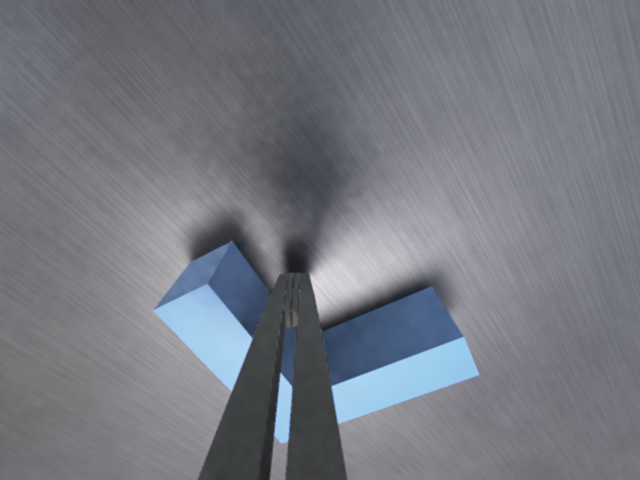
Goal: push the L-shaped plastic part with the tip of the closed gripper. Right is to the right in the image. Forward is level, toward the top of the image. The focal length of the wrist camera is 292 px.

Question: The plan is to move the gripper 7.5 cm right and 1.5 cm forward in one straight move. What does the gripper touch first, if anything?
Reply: Nothing

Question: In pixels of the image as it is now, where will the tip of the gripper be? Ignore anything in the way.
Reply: (478, 246)

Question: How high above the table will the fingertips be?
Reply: 0.5 cm
